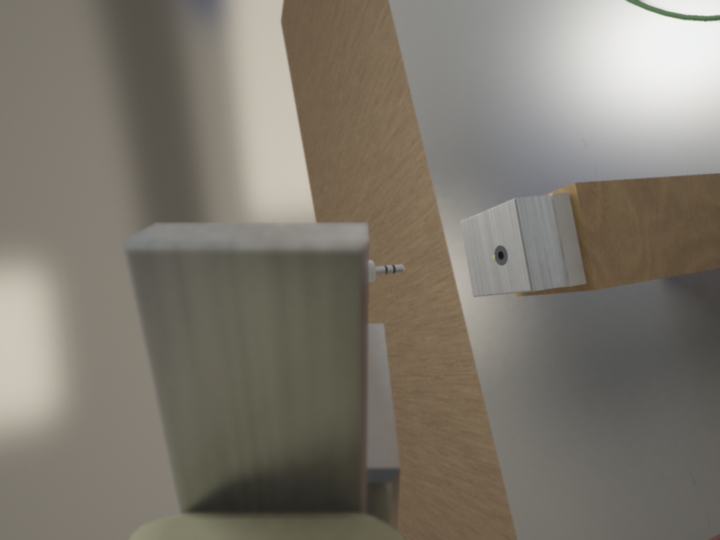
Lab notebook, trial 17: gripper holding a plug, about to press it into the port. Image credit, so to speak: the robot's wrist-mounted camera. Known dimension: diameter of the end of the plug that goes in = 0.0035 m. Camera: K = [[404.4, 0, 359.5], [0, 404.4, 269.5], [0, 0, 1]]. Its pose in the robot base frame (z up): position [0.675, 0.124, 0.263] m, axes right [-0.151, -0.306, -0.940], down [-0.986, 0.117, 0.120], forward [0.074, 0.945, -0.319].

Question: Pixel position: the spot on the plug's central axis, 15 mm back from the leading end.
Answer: [369, 271]
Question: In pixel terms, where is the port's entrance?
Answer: [500, 255]
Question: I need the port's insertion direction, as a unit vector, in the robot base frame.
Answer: [0.00, 0.00, -1.00]
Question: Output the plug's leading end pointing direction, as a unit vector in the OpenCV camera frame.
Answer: [0.94, -0.08, 0.34]
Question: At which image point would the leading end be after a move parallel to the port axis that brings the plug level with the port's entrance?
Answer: [501, 255]
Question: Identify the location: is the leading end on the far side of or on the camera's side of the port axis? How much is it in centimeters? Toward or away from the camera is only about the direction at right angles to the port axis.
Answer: Camera's side, 0.01 cm
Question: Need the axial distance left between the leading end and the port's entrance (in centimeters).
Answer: 5.01 cm
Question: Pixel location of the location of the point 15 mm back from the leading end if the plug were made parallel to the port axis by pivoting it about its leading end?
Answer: [369, 272]
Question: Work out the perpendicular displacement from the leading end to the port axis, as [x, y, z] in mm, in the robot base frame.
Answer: [0.0, 0.1, 0.0]
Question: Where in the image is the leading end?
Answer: [402, 268]
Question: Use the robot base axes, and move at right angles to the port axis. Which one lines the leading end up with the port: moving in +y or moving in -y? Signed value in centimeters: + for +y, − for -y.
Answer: 0.01
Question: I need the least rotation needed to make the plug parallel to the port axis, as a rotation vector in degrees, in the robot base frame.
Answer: [-1, -2, 0]
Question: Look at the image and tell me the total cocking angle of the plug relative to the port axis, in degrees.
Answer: 2.2°
